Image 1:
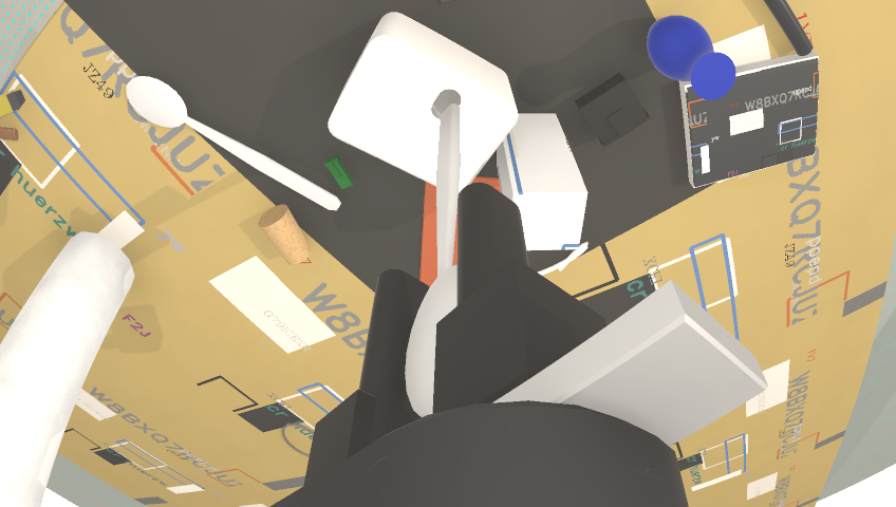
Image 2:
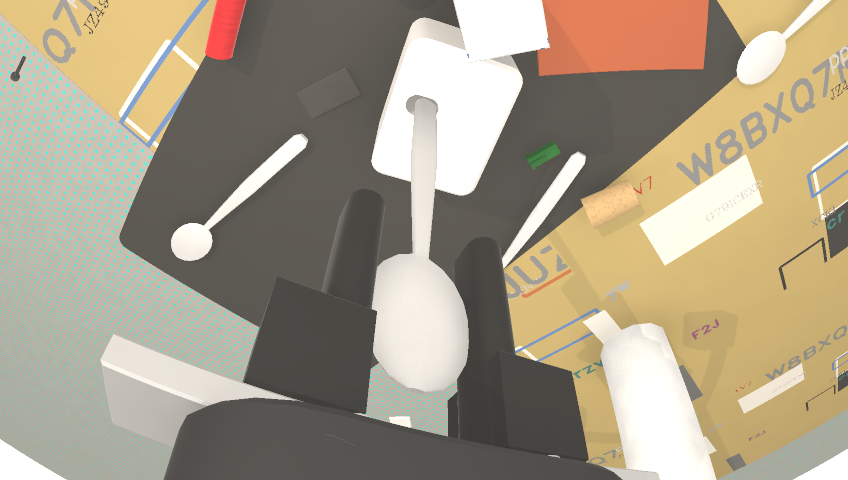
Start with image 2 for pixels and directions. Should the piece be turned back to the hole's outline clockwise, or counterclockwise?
counterclockwise
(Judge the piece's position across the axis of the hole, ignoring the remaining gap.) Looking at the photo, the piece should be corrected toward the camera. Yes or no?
No
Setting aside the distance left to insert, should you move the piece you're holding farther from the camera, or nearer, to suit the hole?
Farther
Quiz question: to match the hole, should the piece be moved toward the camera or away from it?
Away from it
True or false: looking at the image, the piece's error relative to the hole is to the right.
True
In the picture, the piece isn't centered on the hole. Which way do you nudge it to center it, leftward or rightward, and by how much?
Leftward, 2 mm
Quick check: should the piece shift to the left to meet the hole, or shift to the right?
It should shift to the left.
